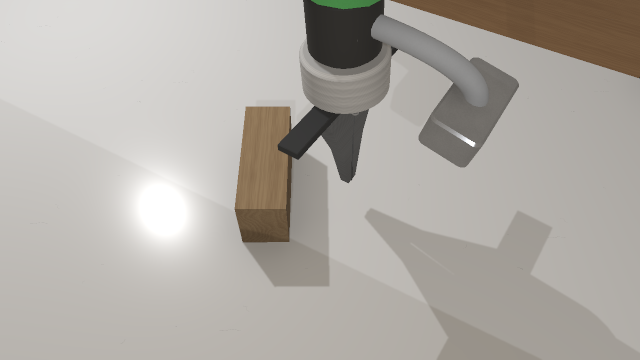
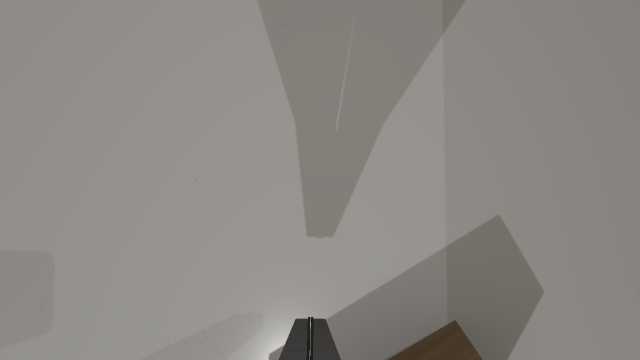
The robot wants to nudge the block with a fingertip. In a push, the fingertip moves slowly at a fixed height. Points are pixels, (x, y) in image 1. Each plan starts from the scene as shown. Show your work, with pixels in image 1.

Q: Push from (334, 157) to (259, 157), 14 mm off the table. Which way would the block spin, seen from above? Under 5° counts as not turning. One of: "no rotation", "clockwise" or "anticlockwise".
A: Center of mass: (266, 172)
Looking along the push, its line passes 24 mm right of the center of mass.
Pushing on the right turns it counterclockwise.
Answer: anticlockwise

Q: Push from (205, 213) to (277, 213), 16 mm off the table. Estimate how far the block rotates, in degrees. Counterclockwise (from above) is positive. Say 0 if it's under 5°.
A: Center of mass: (266, 172)
Looking along the push, its line passes 35 mm right of the center of mass.
Pushing on the right turns it counterclockwise.
Answer: 32

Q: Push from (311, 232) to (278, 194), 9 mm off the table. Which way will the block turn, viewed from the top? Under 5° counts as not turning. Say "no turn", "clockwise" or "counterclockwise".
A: Center of mass: (266, 172)
Looking along the push, its line passes 1 mm right of the center of mass.
The fingertip meets that side 53° from head-on, so it slides along it, and the force ends up left of the center of mass.
That turns it clockwise.
Answer: clockwise

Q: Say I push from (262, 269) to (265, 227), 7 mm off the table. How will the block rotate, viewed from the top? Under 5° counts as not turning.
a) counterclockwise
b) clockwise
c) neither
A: Center of mass: (266, 172)
The line of the push goes through the center of mass.
That leaves almost no lever to turn it.
Answer: c

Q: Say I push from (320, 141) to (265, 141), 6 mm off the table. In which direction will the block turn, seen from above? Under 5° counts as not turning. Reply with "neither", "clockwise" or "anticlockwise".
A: Center of mass: (266, 172)
Looking along the push, its line passes 49 mm right of the center of mass.
Pushing on the right turns it counterclockwise.
Answer: anticlockwise

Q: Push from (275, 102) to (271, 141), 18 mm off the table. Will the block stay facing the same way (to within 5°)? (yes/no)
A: Center of mass: (266, 172)
The line of the push goes through the center of mass.
That leaves almost no lever to turn it.
Answer: yes

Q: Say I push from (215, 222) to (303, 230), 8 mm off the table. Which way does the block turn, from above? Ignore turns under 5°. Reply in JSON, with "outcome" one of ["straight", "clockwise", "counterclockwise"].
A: Center of mass: (266, 172)
Looking along the push, its line passes 42 mm right of the center of mass.
Pushing on the right turns it counterclockwise.
Answer: {"outcome": "counterclockwise"}
